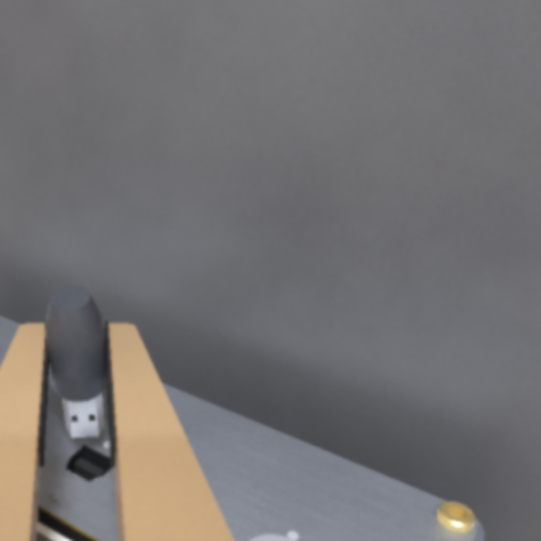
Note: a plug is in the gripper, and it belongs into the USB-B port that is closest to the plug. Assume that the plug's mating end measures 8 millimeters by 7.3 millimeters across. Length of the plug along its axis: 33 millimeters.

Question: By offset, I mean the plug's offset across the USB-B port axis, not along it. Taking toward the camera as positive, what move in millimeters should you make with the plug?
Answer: 5.3 mm
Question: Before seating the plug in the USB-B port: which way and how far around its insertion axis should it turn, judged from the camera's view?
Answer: clockwise 38°
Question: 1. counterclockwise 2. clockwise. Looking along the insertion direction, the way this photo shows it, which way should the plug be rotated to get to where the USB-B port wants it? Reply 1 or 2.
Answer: 2
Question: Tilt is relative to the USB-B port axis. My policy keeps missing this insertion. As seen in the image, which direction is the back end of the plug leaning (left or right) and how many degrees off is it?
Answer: Left, 3 degrees
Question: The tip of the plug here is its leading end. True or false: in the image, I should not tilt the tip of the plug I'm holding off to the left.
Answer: False
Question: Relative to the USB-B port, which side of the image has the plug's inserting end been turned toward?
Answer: Right
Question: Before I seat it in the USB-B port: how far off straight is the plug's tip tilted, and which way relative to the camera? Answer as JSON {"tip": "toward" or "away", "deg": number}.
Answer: {"tip": "away", "deg": 4}
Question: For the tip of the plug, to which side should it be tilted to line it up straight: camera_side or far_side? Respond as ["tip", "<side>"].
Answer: ["tip", "camera_side"]
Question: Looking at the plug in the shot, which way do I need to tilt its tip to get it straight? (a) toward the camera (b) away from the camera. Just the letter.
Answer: a
